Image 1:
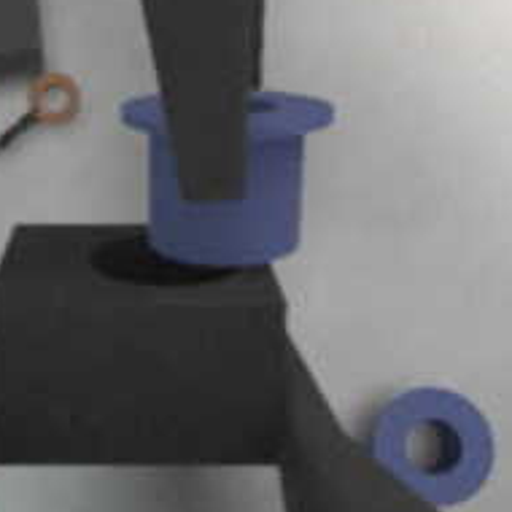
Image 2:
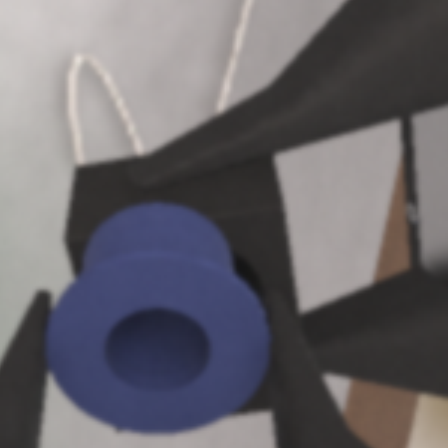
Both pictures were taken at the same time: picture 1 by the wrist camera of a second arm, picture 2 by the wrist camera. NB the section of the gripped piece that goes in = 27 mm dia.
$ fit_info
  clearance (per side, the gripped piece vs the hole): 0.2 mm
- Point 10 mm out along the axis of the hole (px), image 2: [194, 336]
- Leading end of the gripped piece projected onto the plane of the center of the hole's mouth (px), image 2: [157, 262]
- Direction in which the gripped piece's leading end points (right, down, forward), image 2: [0.01, -0.51, 0.86]
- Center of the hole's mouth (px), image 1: [166, 258]

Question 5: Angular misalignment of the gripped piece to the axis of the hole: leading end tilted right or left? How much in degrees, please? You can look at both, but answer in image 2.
0 deg

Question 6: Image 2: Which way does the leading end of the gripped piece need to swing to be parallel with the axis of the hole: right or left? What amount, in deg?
0 deg

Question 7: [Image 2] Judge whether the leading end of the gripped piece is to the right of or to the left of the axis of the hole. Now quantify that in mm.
Left, 6.4 mm

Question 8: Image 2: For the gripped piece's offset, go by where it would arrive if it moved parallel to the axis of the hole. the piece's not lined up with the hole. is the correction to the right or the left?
to the right
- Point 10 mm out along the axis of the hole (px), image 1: [167, 203]
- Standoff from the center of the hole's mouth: 1.7 mm
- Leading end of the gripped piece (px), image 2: [157, 267]
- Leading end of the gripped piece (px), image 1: [223, 240]
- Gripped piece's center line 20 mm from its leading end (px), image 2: [157, 334]
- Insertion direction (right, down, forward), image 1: [0.00, 0.95, 0.32]
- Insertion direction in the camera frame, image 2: [0.01, -0.50, 0.87]
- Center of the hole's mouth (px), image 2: [192, 304]
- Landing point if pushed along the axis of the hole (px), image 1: [223, 249]

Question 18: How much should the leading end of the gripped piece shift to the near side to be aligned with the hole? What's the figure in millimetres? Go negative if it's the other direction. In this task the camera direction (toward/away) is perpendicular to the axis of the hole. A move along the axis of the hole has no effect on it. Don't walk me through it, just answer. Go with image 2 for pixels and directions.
-9.6

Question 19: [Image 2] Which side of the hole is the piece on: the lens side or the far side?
the lens side

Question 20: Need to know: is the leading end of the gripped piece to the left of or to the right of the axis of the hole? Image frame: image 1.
Right
